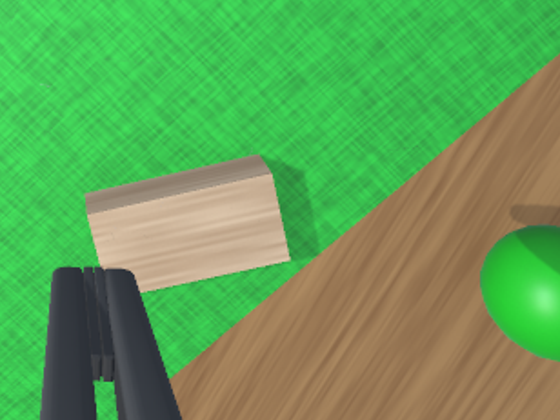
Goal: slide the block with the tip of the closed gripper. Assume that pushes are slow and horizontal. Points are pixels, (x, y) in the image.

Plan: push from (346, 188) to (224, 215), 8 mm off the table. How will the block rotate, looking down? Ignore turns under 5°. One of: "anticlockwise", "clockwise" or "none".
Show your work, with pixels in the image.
In the image, it goes mostly left.
The center of mass is at (184, 226).
The push's line passes through the center of mass.
Pushing left, through the center of mass, slides it with almost no turn.
Answer: none
